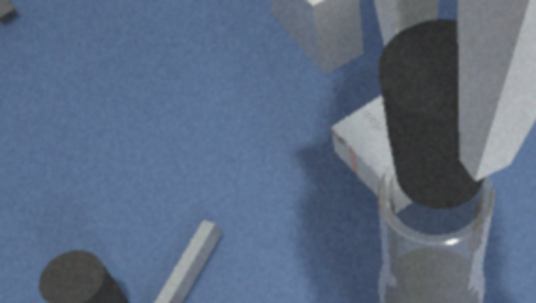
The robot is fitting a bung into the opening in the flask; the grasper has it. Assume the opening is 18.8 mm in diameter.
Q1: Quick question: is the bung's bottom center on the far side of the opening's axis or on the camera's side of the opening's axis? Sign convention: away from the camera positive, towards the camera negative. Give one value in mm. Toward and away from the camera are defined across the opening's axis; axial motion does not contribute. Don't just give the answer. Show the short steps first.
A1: Bottom at [440, 171], opening at [436, 192]
Gap along the axis ≈ 8.4 mm
Pushed straight in, it lands at [438, 196]
Its miss has a component of 3.7 px towards the camera
Scale that way ≈ 4.39 px/mm
Offset = 3.7 / 4.39 = 0.8 mm
=> -0.8

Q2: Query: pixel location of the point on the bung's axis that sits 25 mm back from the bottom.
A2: [443, 74]

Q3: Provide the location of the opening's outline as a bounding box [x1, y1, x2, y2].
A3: [387, 153, 484, 234]

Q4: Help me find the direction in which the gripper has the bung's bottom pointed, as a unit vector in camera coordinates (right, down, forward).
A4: [0.01, 0.46, 0.89]

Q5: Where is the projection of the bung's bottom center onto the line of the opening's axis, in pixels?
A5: [437, 167]

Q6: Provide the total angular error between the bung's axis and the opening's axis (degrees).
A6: 1°
